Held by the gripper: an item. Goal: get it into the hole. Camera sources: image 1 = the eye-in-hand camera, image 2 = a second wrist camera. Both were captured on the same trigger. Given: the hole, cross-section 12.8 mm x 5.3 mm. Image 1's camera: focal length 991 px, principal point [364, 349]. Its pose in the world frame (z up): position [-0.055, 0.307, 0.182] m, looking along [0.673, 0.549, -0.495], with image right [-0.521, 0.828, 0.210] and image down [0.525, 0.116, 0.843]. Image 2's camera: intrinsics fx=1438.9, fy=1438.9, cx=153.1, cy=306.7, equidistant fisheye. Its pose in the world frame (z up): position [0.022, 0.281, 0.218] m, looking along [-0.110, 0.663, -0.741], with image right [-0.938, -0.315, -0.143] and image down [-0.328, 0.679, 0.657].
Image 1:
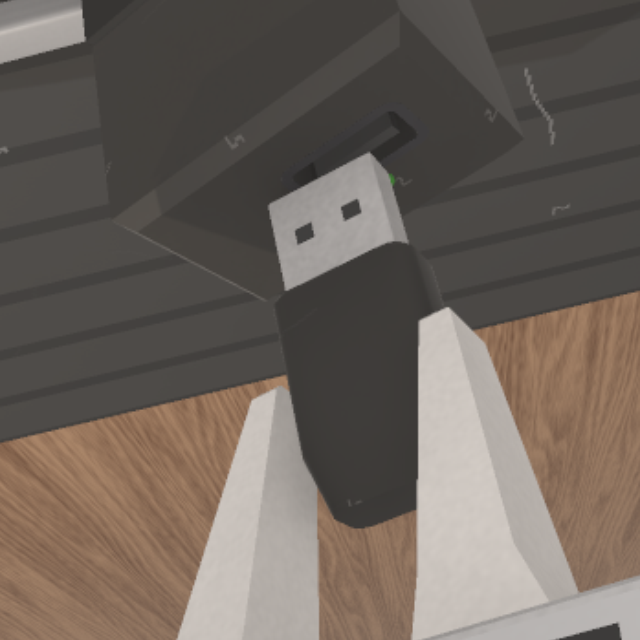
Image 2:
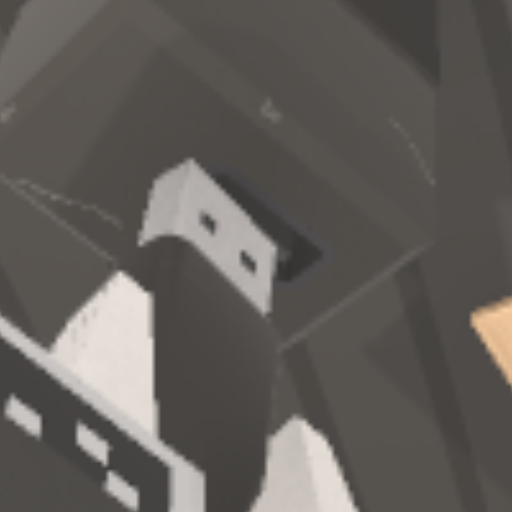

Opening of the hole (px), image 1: [354, 156]
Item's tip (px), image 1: [327, 188]
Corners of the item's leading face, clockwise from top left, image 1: [266, 203], [369, 149], [389, 173], [289, 224]
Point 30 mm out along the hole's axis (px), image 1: [426, 418]
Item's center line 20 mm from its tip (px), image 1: [369, 355]
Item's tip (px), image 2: [215, 213]
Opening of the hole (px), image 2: [254, 229]
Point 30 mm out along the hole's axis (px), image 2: [217, 477]
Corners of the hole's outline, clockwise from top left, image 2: [182, 203], [221, 170], [326, 254], [285, 284]
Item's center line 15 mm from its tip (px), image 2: [194, 326]
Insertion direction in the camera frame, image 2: [0.14, -0.66, 0.74]
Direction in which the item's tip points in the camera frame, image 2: [0.15, -0.65, 0.74]
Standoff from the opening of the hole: 1.2 mm
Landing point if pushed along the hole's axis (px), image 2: [217, 205]
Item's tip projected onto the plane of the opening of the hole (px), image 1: [325, 179]
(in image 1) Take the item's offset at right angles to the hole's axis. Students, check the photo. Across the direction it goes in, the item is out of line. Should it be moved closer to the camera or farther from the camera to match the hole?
Closer
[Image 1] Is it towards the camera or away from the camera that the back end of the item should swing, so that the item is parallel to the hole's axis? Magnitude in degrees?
0.1 degrees towards
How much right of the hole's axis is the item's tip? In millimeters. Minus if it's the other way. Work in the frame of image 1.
-3.4
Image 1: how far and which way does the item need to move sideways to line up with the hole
3.4 mm right
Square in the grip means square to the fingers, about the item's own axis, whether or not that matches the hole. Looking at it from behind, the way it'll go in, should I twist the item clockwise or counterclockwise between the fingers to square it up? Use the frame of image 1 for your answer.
counterclockwise
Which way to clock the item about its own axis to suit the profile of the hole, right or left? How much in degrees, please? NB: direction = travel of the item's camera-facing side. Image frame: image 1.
8.2 degrees left
